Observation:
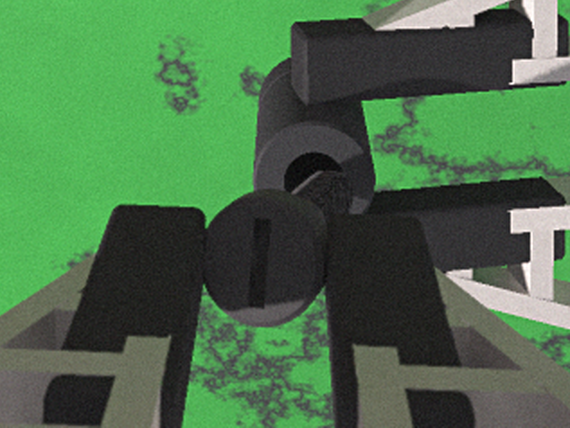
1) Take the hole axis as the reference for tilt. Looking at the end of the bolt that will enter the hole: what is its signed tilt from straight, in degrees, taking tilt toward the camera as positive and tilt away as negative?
-12.6°
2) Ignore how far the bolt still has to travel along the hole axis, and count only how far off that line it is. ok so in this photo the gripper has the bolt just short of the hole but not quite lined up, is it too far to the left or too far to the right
too far to the right
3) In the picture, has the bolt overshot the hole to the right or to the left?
It has overshot to the right.
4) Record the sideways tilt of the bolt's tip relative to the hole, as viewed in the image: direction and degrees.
Right, 10.9°
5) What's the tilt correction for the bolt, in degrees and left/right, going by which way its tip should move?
10.9° left
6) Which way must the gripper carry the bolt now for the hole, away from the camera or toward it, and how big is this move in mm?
Toward the camera, 1 mm.
